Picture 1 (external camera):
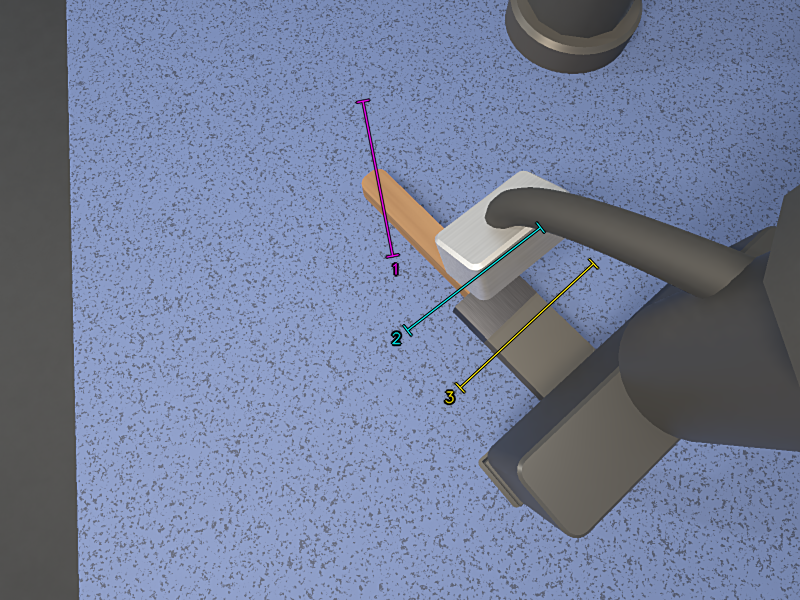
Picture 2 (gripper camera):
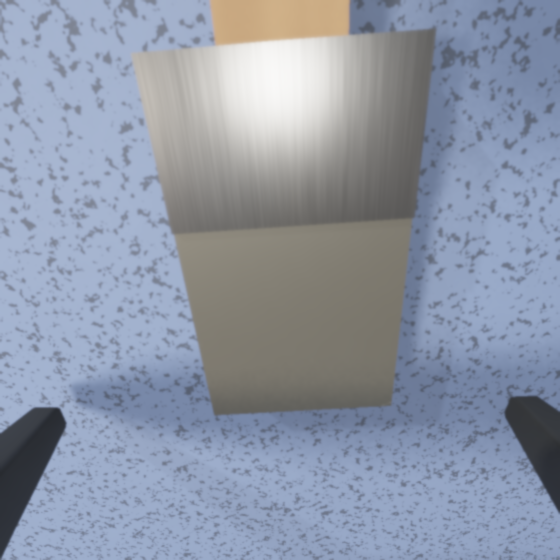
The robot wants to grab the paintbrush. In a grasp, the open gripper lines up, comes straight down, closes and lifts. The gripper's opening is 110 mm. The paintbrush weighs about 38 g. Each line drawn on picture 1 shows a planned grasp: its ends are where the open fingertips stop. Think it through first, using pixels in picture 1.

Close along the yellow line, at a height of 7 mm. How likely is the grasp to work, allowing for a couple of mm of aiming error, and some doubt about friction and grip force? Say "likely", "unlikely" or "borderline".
Open fingertips: [460, 387] and [593, 263]
Way in: clear.
The fingers overlap it by 5 mm from their tips.
Width at the pads: 40 mm
Once gripped, the pads press on it head-on.
Weight: about 38 g
Center of mass: [479, 287], 35 mm horizontally from the middle of where it's gripped
The pads can hold that.
Answer: likely
